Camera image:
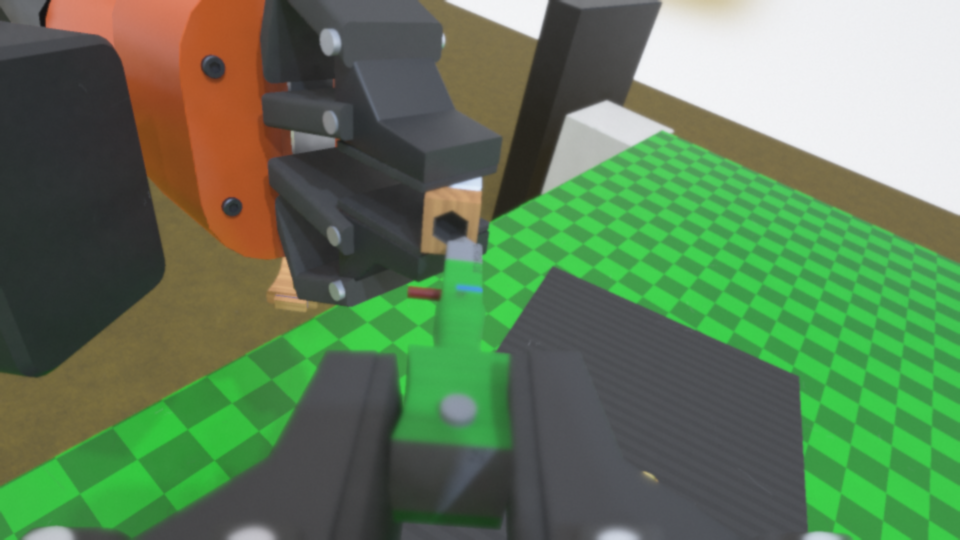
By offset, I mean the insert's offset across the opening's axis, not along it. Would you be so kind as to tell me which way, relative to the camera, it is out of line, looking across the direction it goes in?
Away from the camera
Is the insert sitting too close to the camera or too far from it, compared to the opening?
Too far
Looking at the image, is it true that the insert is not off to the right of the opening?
No
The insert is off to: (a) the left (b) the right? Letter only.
b
